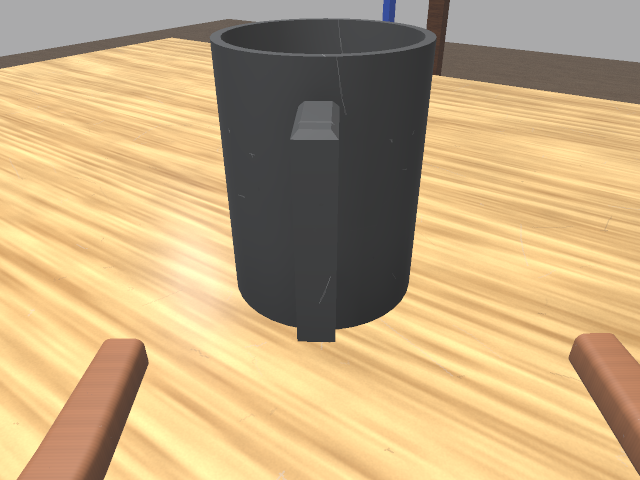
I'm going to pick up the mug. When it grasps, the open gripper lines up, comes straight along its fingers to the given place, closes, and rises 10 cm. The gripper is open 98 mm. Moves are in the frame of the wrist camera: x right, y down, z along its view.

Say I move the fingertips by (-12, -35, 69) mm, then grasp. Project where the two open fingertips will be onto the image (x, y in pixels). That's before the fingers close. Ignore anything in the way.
(178, 216) and (443, 214)

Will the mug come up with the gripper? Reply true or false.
true
